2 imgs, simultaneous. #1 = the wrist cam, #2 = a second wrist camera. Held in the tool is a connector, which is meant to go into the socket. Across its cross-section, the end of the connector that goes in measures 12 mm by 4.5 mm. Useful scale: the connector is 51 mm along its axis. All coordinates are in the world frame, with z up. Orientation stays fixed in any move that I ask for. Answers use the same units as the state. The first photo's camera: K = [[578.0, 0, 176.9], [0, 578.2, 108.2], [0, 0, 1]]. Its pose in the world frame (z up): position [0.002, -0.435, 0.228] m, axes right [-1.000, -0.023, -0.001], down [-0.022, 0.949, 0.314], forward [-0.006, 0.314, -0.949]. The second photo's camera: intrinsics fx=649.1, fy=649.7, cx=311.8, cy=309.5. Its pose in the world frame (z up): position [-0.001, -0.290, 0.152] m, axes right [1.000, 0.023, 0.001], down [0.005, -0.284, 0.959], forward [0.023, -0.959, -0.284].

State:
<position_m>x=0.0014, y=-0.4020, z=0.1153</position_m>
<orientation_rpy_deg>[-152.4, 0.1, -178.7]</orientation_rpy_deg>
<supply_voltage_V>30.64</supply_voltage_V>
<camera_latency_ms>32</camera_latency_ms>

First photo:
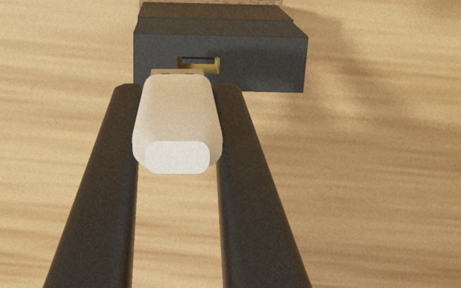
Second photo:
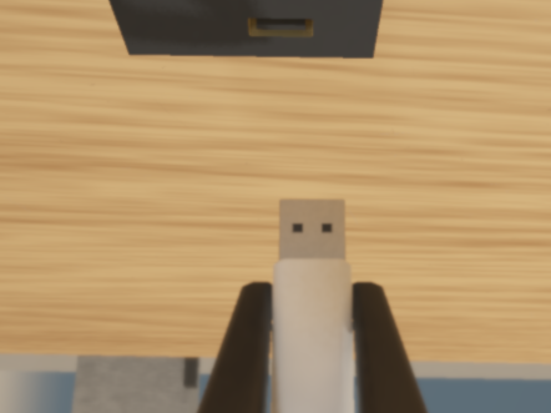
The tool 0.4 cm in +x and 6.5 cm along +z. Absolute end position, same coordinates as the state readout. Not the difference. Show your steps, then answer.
Now at x=0.0014, y=-0.4020, z=0.1153
Move by x=0.0040, y=0.0000, z=0.0650
x: 0.0014 + 0.0040 = 0.0054
y: -0.4020 + 0.0000 = -0.4020
z: 0.1153 + 0.0650 = 0.1803
Answer: x=0.0054, y=-0.4020, z=0.1803
